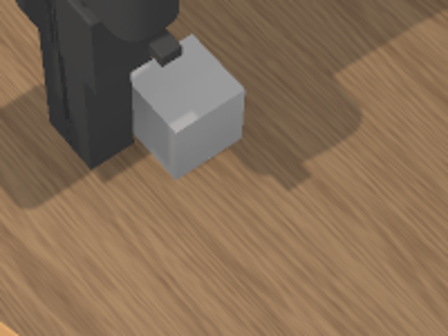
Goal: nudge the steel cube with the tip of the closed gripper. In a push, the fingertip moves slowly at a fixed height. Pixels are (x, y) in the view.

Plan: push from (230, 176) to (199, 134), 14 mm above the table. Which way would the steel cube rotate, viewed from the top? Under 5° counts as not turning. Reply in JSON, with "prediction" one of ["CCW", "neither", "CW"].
{"prediction": "neither"}

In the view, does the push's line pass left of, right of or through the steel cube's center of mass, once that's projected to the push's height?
Through it
